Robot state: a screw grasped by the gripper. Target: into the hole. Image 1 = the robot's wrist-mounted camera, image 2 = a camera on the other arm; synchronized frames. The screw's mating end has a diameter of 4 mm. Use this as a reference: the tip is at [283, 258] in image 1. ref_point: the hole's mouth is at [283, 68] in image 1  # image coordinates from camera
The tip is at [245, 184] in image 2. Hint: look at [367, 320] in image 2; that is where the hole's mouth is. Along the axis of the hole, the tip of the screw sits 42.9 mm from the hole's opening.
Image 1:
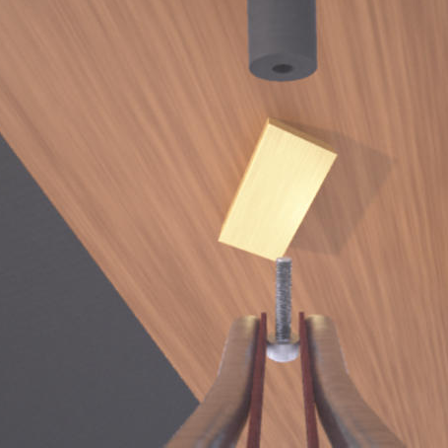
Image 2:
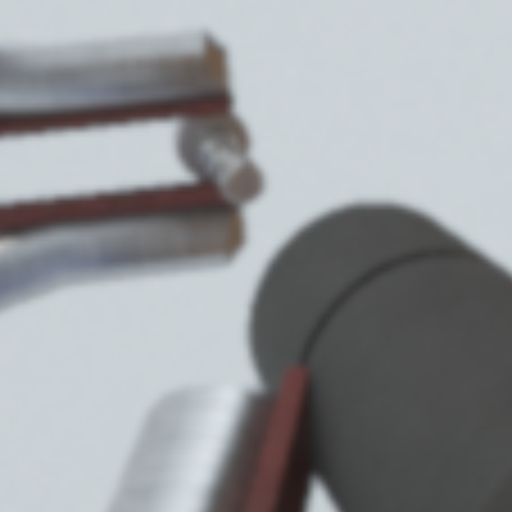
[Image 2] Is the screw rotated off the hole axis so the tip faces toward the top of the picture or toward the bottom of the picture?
Down

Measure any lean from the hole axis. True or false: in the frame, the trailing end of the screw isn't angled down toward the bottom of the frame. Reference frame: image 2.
True

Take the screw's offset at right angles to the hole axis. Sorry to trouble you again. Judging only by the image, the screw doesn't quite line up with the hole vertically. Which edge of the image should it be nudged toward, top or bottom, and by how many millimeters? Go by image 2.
Bottom, 0.8 mm

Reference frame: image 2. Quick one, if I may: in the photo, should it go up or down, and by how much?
Down, 0.8 mm

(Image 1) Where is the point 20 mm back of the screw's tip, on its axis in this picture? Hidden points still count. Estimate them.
[283, 344]

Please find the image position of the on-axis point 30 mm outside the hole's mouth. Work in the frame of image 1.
[286, 201]

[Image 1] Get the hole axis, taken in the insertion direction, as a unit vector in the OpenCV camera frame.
[-0.02, -1.00, -0.03]

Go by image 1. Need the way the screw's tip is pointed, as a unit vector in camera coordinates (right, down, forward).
[0.01, -1.00, -0.04]

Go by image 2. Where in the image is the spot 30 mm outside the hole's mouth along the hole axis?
[275, 222]

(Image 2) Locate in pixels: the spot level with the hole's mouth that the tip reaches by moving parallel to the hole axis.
[363, 308]

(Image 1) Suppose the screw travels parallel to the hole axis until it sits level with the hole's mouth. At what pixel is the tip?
[279, 68]
